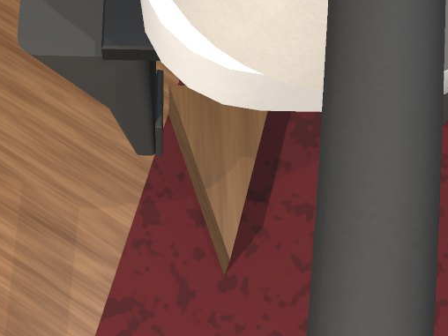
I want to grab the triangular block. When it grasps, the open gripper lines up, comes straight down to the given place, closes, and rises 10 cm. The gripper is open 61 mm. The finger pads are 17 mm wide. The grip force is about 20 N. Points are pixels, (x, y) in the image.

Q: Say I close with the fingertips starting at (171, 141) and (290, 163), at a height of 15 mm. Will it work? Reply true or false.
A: true
